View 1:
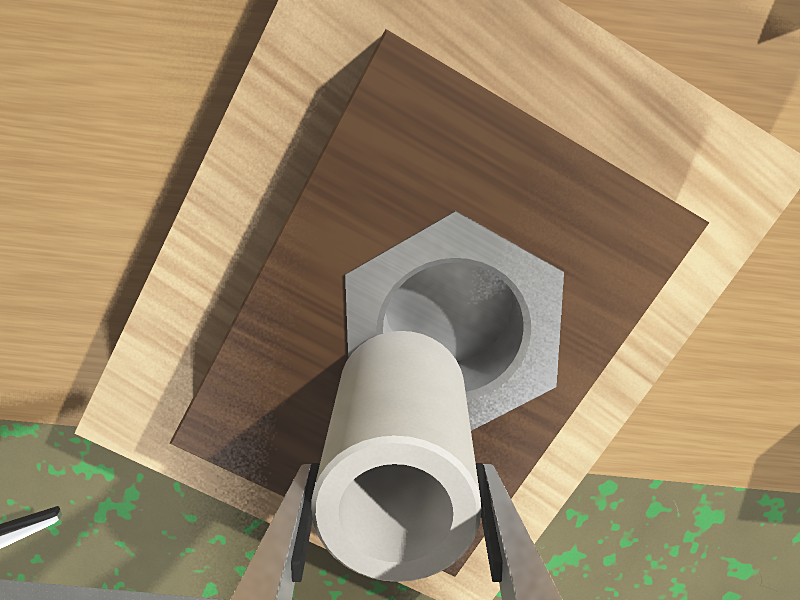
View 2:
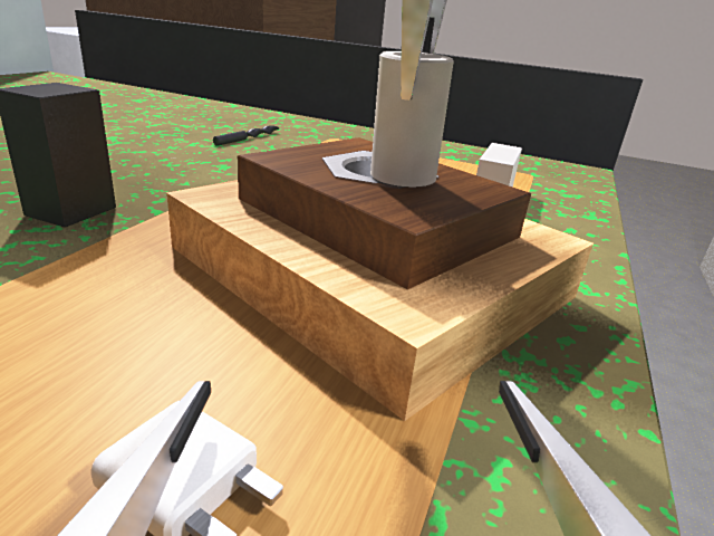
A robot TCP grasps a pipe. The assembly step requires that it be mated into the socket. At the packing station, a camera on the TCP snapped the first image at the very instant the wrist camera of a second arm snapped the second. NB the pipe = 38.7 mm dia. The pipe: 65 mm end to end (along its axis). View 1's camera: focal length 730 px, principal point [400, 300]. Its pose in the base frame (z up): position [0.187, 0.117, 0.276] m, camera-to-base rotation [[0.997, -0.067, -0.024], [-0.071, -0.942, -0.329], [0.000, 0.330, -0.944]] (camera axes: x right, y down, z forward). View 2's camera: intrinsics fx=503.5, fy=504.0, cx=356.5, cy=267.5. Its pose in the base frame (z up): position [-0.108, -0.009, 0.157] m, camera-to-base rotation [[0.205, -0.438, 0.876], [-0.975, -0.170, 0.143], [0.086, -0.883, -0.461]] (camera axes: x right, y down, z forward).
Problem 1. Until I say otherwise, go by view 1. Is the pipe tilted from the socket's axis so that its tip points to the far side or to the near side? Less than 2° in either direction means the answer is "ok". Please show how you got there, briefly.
Tip at [402, 389]
50 mm back along its center line: [397, 477]
If it were straight, that would be at [402, 479]
The difference has a component of 2.8 px to the near side
At about 3.51 px/mm, that's 2.8 / 3.51 = 0.8 mm
Its tail end leans asin(0.8 / 50) = 1° that way, so its tip points to the far side
Final answer: ok
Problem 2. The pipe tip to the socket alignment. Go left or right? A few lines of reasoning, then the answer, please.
Tip at [402, 389], socket at [453, 332]
Gap along the axis ≈ 1.9 mm
Pushed straight in, it lands at [401, 386]
Its miss has a component of 56.2 px left
Scale that way ≈ 3.24 px/mm
Offset = 56.2 / 3.24 = 17.3 mm
Final answer: right
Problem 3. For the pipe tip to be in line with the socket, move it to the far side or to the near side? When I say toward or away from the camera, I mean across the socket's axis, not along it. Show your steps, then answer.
View 1: tip at [402, 389], socket at [453, 332]
View 2: tip at [403, 175], socket at [379, 166]
Let g be the gap along the axis, d the offset away from view 1's camera, and s the offset to the right in view 1
s ≈ -17.4 mm
In view 1 it looks 14.4 mm out along the axis: 0.38 g + 0.92 d + 0.1 s = 14.4
In view 2 it looks -3.5 mm out along the axis: 0.96 g - 0.03 d + 0.27 s = -3.5
Solving: g = 1.8 mm, d = 16.8 mm
Final answer: near side
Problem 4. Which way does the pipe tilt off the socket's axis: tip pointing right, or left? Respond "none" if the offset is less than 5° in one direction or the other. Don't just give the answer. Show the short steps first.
Tip at [402, 389]
50 mm back along its center line: [397, 477]
If it were straight, that would be at [402, 479]
The difference has a component of 4.5 px left
At about 4.06 px/mm, that's 4.5 / 4.06 = 1.1 mm
Its tail end leans asin(1.1 / 50) = 1° that way, so its tip points right
Final answer: none
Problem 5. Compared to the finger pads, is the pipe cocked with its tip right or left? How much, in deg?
right, 1°
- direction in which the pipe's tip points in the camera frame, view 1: [0.02, -0.32, 0.95]
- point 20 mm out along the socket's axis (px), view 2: [382, 134]
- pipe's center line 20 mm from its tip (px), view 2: [407, 141]
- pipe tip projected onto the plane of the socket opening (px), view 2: [402, 178]
